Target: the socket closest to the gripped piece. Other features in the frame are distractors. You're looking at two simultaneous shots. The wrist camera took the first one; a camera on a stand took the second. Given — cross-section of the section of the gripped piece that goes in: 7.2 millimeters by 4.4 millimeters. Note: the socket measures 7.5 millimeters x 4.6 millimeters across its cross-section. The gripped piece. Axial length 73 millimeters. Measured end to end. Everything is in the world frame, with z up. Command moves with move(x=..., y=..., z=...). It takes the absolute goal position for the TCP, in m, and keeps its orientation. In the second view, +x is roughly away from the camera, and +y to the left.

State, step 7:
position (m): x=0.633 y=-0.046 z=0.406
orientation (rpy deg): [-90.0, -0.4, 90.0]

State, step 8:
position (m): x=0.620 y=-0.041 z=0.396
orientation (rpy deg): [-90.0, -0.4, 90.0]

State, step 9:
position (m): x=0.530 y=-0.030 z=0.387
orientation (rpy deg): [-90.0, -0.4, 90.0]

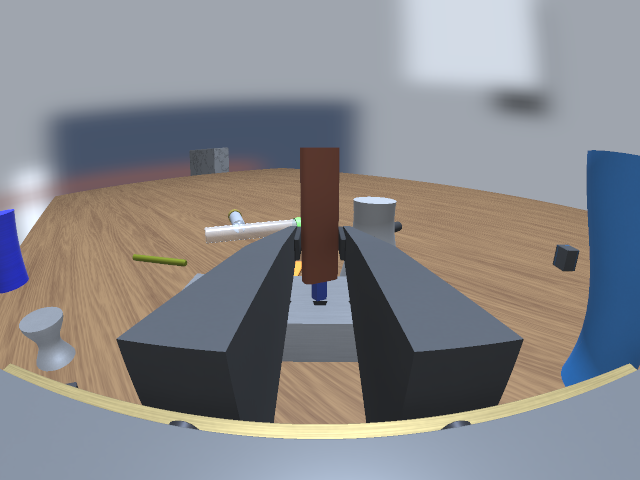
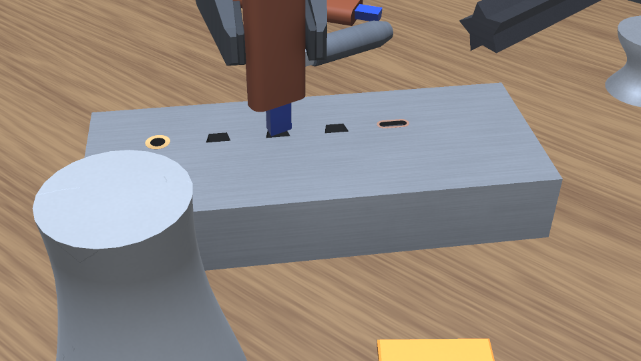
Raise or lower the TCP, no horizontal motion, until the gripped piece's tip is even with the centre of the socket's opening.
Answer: move(x=0.530, y=-0.030, z=0.385)
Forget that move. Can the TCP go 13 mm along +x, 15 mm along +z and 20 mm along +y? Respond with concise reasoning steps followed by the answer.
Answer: Now at x=0.530 y=-0.030 z=0.387
Move by x=0.013 y=0.020 z=0.015
x: 0.530 + 0.013 = 0.543
y: -0.030 + 0.020 = -0.010
z: 0.387 + 0.015 = 0.402
Answer: move(x=0.543, y=-0.010, z=0.402)
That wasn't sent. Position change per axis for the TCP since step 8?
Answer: x=-0.090 y=0.011 z=-0.009
